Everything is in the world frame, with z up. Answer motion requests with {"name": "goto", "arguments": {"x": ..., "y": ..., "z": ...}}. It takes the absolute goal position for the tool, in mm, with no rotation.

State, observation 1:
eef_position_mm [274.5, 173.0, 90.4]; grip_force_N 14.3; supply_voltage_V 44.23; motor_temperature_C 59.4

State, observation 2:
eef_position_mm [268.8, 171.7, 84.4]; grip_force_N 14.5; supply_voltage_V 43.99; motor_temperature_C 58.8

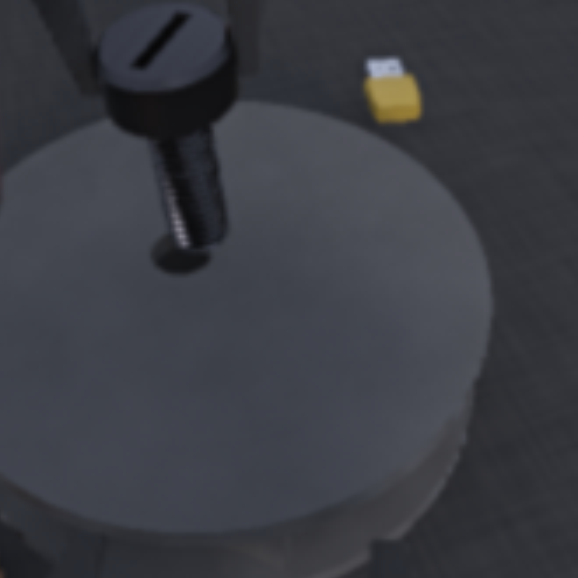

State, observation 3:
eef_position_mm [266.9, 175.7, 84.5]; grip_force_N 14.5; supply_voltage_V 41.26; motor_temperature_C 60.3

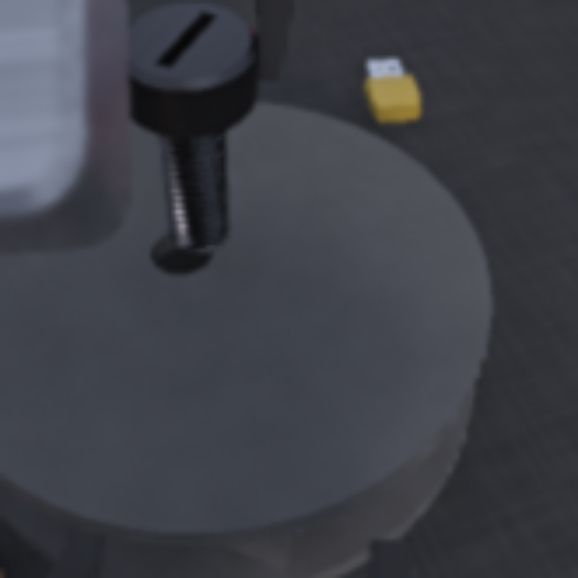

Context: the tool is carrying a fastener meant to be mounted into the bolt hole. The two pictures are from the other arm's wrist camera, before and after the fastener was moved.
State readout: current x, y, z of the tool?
[266.9, 175.7, 84.5]
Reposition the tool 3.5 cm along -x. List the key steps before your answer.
Now at [266.9, 175.7, 84.5]
Move by [-35.0, 0.0, 0.0]
x: 266.9 - 35.0 = 231.9
y: 175.7 + 0.0 = 175.7
z: 84.5 + 0.0 = 84.5
Answer: {"name": "goto", "arguments": {"x": 231.9, "y": 175.7, "z": 84.5}}
